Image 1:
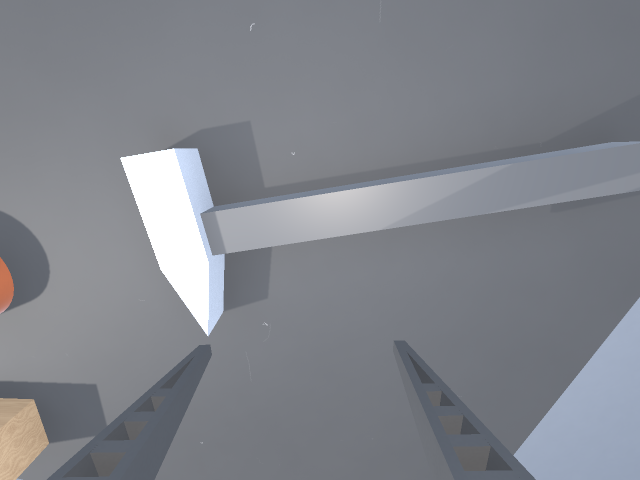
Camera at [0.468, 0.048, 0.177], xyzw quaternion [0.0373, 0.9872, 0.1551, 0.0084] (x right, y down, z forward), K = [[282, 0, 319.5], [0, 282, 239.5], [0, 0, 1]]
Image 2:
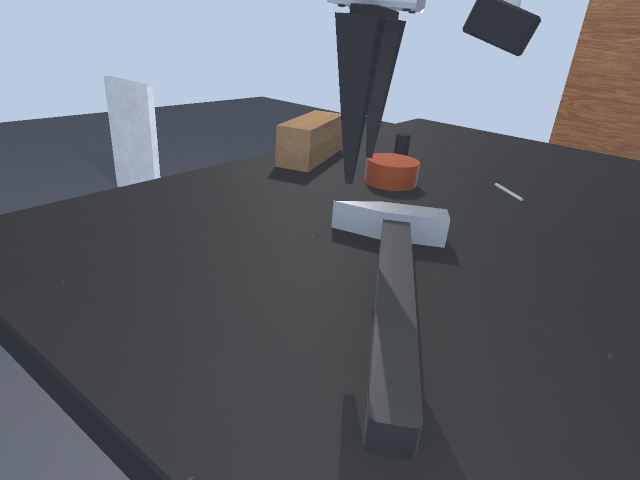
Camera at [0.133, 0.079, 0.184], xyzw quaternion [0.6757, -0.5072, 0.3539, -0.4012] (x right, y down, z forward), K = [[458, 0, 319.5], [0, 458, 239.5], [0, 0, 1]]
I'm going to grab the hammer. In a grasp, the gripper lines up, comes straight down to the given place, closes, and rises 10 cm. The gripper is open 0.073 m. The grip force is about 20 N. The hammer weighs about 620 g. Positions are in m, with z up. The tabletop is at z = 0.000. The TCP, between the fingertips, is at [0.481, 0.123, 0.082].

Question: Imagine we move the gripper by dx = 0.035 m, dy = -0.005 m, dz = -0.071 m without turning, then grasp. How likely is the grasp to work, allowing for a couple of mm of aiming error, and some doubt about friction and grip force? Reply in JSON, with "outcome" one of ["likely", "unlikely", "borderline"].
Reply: {"outcome": "unlikely"}

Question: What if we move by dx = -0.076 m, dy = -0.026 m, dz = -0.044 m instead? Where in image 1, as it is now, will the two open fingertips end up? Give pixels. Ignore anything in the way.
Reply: [378, 241] and [521, 237]

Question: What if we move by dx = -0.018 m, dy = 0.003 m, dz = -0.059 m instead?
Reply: [278, 285] and [399, 282]

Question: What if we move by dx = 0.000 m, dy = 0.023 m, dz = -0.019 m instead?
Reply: [234, 361] and [383, 358]

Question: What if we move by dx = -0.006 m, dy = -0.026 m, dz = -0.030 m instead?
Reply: [235, 261] and [389, 257]
